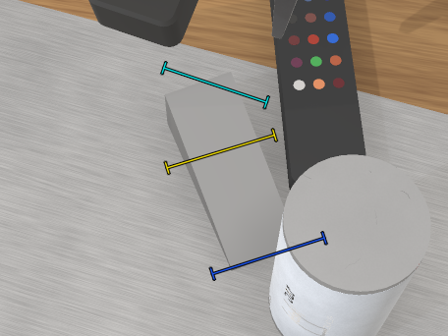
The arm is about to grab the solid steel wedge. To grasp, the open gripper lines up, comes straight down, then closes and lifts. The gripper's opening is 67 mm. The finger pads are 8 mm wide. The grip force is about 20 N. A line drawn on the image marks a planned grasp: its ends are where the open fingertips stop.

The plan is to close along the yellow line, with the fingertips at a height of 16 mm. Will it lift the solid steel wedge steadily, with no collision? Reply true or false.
true
